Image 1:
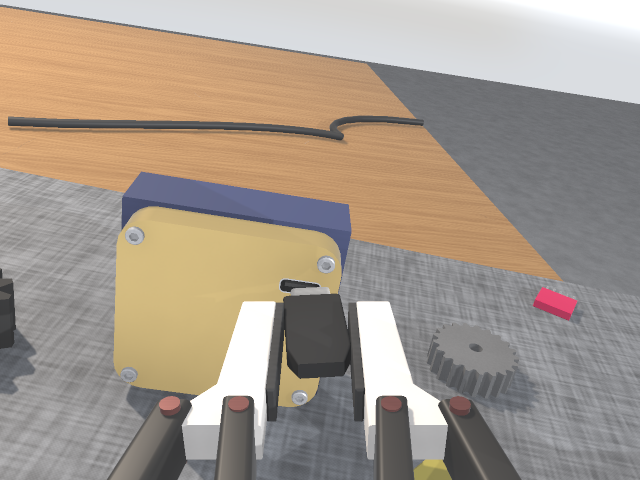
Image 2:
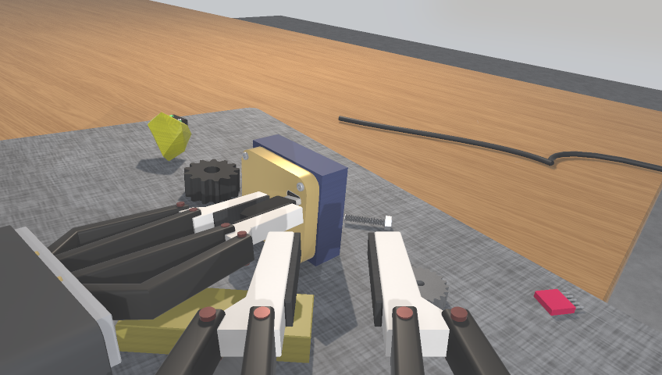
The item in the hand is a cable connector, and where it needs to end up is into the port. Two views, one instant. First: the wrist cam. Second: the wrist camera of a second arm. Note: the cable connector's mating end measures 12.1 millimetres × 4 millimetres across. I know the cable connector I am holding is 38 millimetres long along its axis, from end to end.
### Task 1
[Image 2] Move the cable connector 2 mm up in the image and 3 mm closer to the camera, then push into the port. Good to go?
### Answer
Not yet. That move goes the wrong way. Swing the cable connector's back end 3° up in the image and 4° farther from the camera, pivoting on its tip. Twist it 10° clockwise, as seen from its back end. Shift the cable connector 2 mm up in the image and 3 mm farther from the camera. Then slide it straight in.
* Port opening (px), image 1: [300, 287]
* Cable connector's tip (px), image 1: [310, 292]
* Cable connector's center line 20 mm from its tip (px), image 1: [315, 329]
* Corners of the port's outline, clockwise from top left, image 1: [281, 278], [320, 284], [318, 296], [279, 290]
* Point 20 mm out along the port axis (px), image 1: [298, 323]
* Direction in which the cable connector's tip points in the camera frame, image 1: [-0.09, -0.45, 0.89]
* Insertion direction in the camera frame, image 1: [0.00, -0.44, 0.90]
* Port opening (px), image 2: [293, 196]
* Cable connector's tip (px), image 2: [294, 199]
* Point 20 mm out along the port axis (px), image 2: [268, 205]
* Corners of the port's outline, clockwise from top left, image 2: [287, 190], [300, 197], [299, 203], [287, 196]
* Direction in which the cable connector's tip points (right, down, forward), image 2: [0.65, -0.28, 0.71]
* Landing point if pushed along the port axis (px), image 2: [296, 198]
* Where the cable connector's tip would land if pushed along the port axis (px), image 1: [310, 289]
